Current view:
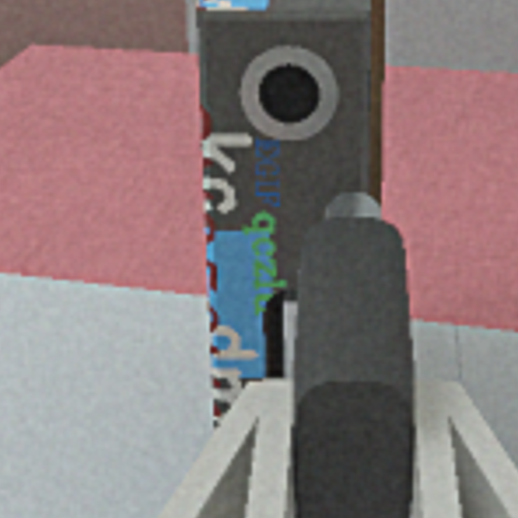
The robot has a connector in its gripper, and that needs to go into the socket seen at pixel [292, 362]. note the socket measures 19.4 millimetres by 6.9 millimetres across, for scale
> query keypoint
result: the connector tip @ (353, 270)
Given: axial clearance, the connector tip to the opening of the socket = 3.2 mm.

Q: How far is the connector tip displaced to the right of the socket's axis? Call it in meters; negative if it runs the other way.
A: 0.0067
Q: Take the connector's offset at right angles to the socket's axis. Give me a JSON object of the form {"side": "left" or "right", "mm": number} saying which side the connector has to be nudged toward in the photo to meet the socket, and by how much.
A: {"side": "left", "mm": 6.7}
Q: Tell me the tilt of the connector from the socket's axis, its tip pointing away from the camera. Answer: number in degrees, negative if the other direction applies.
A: 0
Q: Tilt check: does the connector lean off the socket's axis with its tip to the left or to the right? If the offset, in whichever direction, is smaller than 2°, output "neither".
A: neither
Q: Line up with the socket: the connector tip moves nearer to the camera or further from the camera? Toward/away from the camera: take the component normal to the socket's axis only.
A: Further
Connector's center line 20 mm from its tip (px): (353, 350)
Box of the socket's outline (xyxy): [263, 290, 321, 431]
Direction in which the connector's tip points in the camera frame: [0.00, -0.47, 0.88]
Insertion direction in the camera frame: [0.00, -0.47, 0.88]
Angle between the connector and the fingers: 0°
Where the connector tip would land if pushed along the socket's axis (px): (353, 258)
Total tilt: 0°
